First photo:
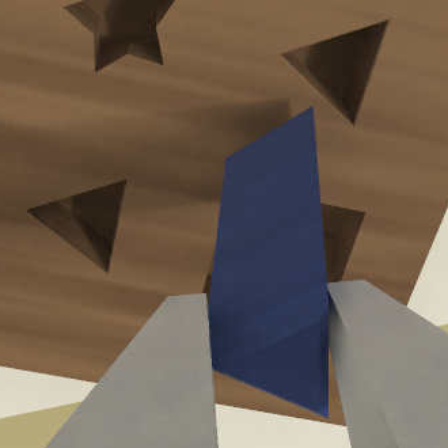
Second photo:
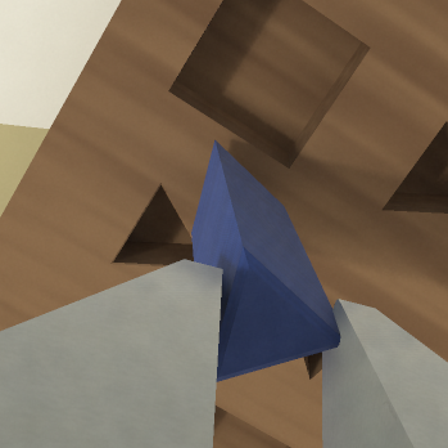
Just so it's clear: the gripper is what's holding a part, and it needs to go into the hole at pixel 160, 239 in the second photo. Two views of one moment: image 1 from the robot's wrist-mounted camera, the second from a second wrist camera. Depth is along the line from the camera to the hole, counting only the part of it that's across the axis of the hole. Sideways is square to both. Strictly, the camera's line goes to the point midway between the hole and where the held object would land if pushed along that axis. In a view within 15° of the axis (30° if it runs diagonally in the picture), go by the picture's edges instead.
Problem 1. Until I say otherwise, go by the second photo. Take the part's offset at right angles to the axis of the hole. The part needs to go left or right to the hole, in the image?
Left

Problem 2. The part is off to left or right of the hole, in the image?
Right

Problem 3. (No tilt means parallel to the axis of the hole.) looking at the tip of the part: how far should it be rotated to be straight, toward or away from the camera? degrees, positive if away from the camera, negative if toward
-3°

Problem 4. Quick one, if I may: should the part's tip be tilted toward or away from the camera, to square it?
Toward

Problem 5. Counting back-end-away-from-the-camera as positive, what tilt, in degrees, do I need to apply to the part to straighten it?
3 degrees

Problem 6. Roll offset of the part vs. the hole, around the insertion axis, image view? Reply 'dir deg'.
ccw 18

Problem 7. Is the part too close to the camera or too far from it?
Too close

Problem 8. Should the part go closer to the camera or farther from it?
Farther

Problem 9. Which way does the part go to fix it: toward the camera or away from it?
Away from the camera, 14.6 mm.

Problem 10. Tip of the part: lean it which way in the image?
Right

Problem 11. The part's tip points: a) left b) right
a
